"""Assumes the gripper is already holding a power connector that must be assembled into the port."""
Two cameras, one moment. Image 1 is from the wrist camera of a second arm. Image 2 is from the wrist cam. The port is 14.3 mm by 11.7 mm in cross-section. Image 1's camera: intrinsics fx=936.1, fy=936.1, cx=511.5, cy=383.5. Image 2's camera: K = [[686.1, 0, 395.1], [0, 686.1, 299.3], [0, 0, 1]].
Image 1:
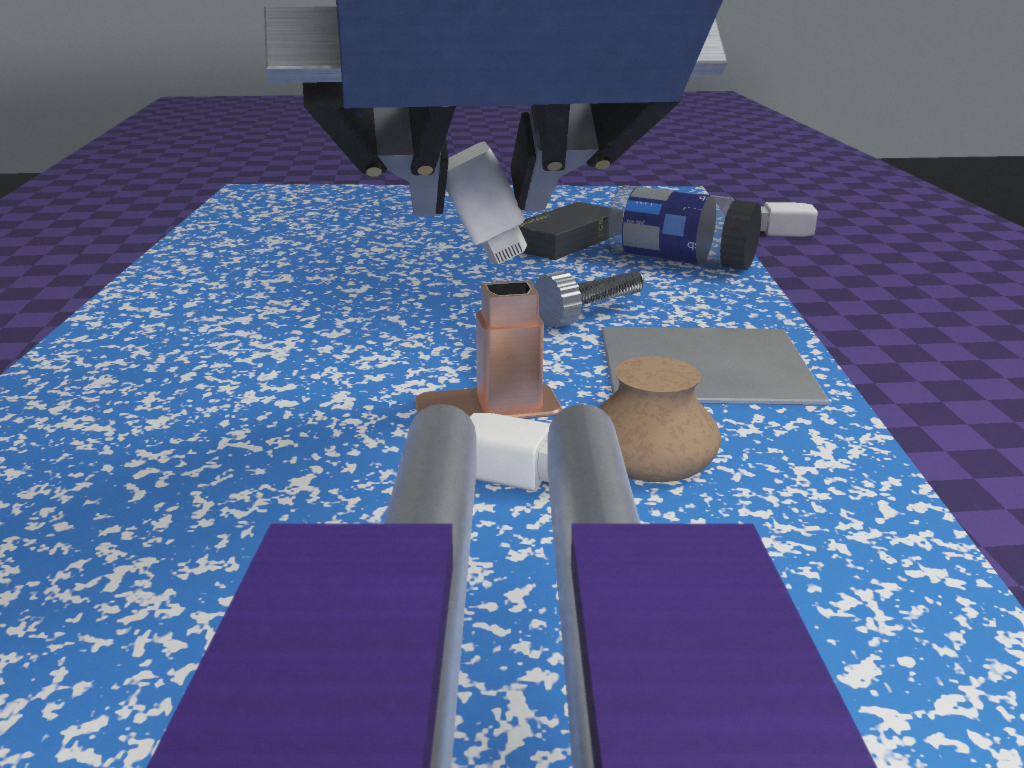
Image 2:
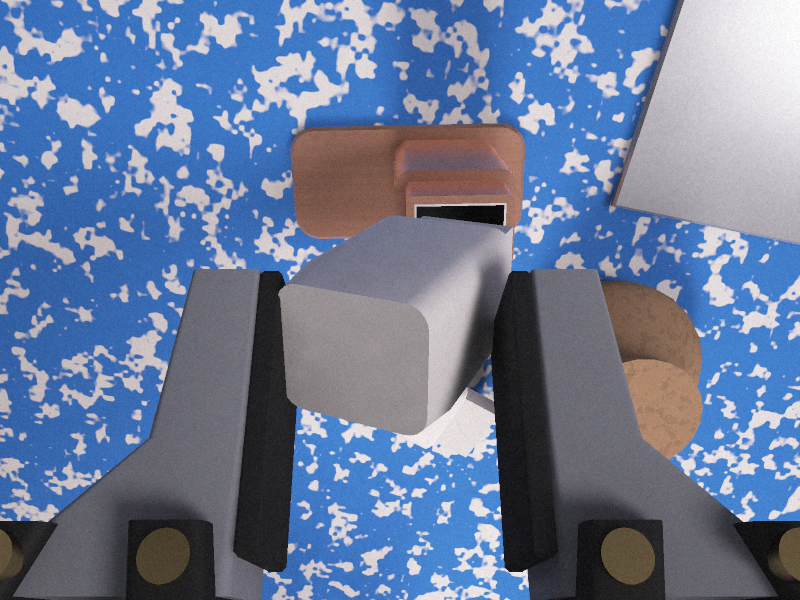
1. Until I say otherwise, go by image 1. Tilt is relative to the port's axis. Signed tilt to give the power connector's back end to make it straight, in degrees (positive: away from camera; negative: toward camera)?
+4.5°

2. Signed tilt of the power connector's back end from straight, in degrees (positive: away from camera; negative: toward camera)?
-4.5°

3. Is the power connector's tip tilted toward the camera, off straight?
No.

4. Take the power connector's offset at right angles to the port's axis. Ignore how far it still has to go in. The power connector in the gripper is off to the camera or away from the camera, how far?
Away from the camera, 1.2 mm.

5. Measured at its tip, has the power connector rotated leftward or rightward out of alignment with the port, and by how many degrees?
Rightward, 23.9°
